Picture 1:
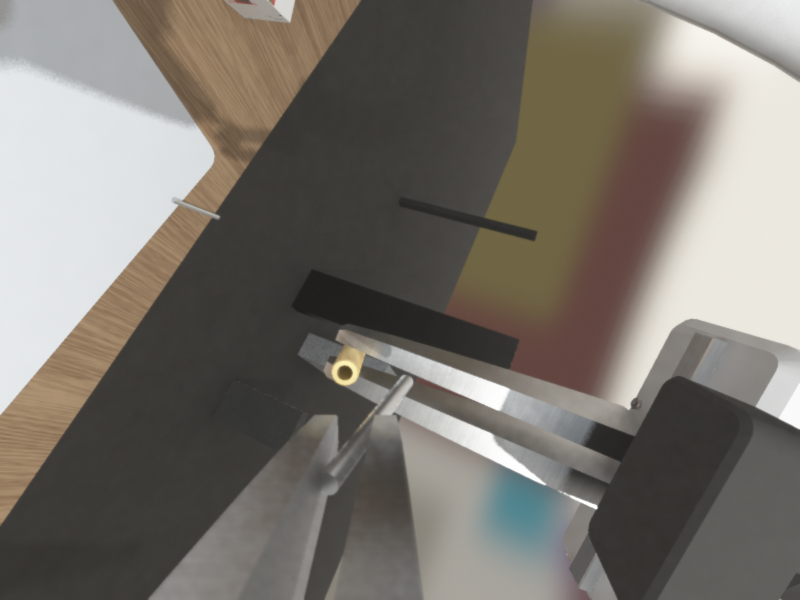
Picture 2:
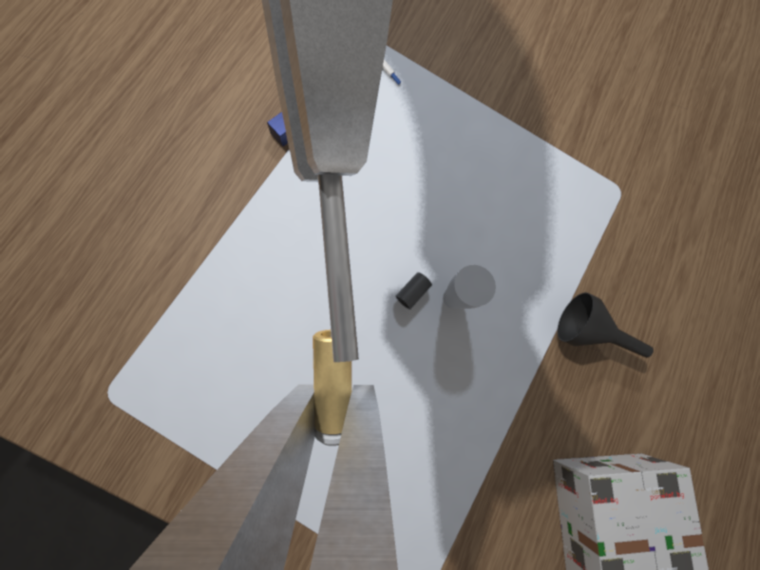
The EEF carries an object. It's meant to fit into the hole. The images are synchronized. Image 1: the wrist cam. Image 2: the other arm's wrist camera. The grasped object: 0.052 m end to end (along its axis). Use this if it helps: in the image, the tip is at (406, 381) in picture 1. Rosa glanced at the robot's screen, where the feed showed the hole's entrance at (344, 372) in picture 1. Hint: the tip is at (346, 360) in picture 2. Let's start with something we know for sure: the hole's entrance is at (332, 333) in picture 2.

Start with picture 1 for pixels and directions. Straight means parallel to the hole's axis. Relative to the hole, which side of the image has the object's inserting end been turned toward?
Right
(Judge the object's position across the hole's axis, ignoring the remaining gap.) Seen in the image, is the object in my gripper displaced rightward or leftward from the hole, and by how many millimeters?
Rightward, 19 mm
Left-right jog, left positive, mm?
19 mm
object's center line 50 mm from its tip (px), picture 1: (333, 476)
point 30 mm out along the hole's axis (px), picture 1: (326, 417)
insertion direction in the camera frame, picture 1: [0.00, -0.16, 0.99]
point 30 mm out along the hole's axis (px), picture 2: (330, 189)
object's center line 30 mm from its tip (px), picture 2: (330, 186)
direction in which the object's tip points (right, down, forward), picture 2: [0.10, 0.99, -0.11]
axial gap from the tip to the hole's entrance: 1 mm
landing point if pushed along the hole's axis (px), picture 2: (346, 364)
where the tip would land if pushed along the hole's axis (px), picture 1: (406, 380)
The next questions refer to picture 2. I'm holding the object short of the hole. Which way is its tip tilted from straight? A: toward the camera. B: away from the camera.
A
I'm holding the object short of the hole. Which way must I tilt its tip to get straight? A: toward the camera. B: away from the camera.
B
